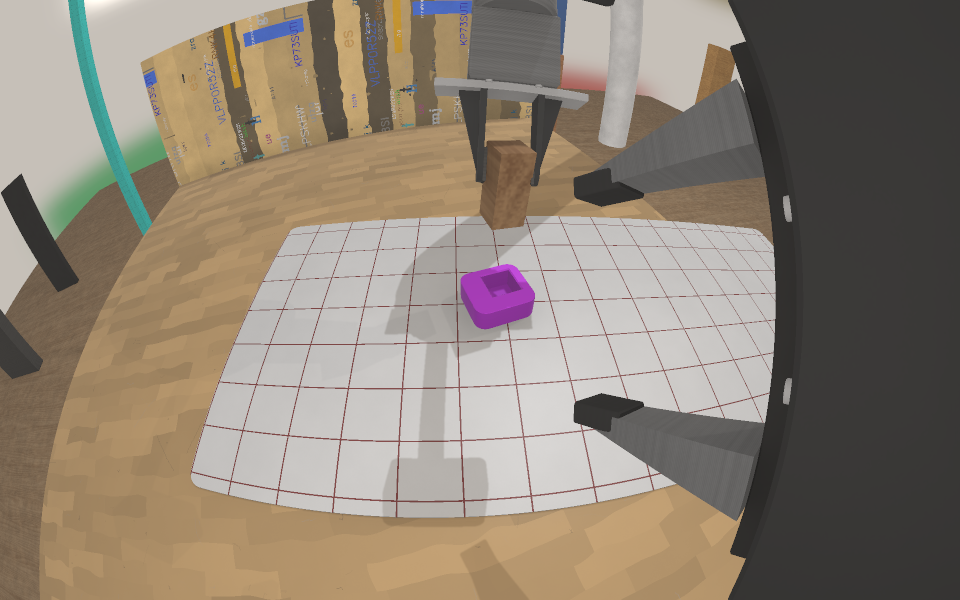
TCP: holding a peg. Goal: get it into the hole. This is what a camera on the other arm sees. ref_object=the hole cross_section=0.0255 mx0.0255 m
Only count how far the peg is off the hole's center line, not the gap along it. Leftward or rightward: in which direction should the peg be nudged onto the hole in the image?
Rightward

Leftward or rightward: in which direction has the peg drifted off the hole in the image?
Leftward

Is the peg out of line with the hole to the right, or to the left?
left

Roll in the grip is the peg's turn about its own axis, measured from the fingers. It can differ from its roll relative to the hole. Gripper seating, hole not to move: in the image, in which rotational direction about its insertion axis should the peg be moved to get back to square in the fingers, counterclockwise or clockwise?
Clockwise

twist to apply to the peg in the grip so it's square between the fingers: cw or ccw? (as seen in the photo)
cw

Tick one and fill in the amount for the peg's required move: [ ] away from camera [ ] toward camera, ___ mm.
Toward camera, 10.7 mm

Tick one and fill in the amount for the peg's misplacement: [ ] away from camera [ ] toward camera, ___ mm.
Away from camera, 10.7 mm

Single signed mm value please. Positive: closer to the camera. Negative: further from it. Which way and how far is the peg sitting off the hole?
-10.7

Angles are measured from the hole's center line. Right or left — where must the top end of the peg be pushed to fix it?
It must be pushed to the left.

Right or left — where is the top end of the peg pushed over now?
It is pushed over to the right.

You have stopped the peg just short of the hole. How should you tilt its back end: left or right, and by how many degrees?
Left, 4°
